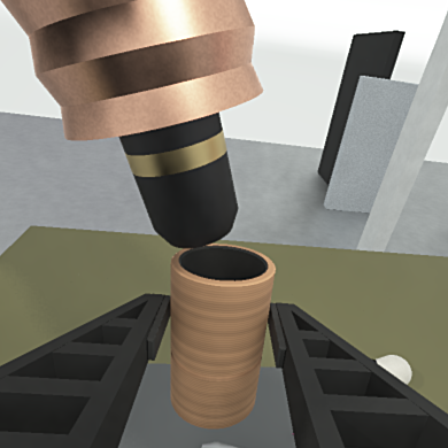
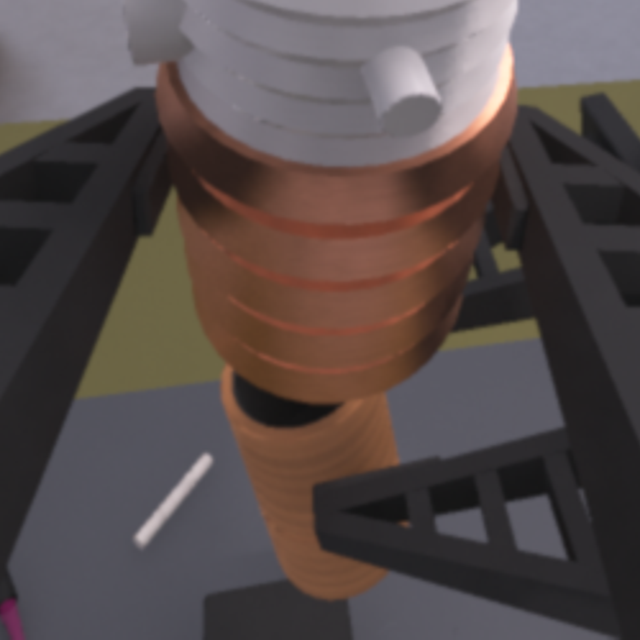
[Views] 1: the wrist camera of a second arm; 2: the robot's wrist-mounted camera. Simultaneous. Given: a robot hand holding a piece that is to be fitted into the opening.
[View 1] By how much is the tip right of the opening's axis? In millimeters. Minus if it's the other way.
-5.4
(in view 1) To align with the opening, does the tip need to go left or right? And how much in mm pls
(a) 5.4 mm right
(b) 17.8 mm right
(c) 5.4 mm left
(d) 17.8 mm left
a
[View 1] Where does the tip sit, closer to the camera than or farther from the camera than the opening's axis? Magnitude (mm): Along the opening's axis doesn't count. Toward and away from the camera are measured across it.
5.0 mm closer
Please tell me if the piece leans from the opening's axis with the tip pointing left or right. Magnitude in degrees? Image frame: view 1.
16° right
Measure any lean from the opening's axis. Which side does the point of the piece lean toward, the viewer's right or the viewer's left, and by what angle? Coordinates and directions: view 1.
The viewer's right, 16°
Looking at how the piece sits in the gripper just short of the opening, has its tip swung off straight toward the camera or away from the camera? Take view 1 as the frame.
Its tip has swung 10° away from the camera.
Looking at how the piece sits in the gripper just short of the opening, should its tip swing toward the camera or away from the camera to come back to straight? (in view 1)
Its tip should swing 10° toward the camera.
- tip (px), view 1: (200, 230)
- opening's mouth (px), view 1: (223, 261)
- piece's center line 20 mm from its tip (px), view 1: (169, 122)
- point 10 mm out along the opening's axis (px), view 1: (227, 217)
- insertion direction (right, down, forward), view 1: [-0.09, 0.90, 0.42]
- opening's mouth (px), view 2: (298, 364)
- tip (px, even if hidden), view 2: (325, 348)
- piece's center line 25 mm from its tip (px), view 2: (330, 247)
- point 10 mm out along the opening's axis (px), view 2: (285, 317)
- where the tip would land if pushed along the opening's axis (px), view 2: (335, 388)
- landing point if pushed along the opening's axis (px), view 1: (198, 268)
